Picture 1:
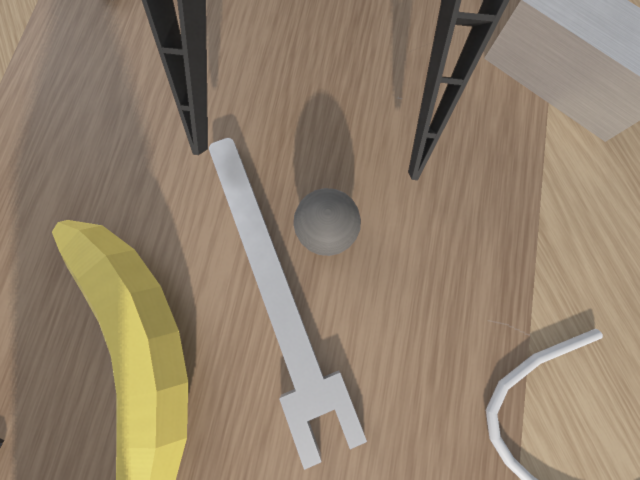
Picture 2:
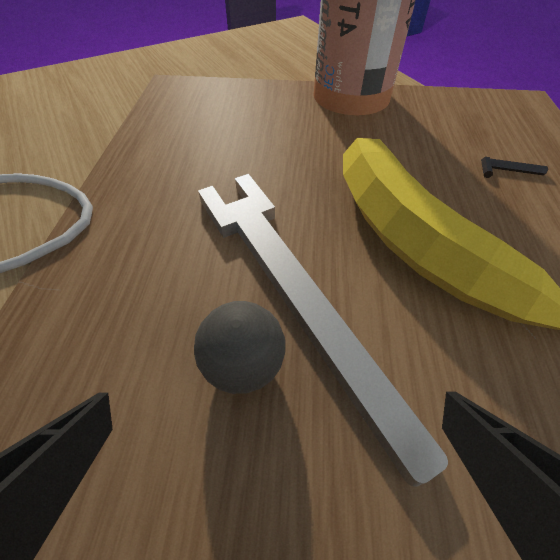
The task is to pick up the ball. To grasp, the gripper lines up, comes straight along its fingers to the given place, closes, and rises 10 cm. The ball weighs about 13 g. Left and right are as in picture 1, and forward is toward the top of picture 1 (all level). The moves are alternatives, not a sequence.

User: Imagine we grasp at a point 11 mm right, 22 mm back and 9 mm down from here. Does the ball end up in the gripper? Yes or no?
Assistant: Yes

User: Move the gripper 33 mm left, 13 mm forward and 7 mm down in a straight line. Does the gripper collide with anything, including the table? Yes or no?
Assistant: No

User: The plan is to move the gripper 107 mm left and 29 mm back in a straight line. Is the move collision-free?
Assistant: No.
